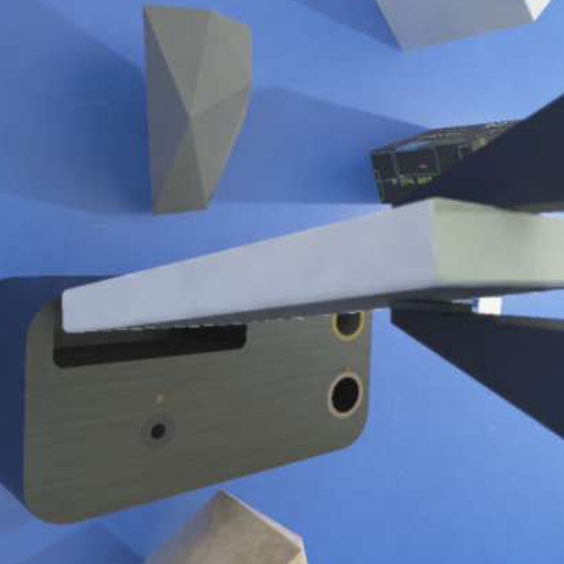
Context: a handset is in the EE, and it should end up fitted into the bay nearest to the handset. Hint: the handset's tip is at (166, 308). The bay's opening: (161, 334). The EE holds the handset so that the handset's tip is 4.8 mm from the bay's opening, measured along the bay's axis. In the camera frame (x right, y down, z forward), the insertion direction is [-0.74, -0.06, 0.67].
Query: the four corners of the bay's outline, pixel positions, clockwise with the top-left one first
(53, 317), (247, 306), (246, 348), (52, 369)
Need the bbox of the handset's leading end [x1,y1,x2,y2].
[61, 289, 250, 332]
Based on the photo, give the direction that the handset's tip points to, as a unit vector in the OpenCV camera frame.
[-0.75, 0.12, 0.65]
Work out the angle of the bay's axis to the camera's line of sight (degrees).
27 deg
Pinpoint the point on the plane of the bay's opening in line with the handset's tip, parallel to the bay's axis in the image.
(157, 306)
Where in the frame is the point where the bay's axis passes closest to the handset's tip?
(169, 337)
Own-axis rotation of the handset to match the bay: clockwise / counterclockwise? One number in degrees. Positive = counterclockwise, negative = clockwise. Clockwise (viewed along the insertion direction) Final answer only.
1
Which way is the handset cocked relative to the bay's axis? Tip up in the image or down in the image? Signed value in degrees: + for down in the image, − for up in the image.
10
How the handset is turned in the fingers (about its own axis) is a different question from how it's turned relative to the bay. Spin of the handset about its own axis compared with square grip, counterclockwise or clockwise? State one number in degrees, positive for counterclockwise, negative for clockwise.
-1
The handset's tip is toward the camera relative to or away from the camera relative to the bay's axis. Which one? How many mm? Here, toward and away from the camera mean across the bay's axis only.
Toward, 3 mm
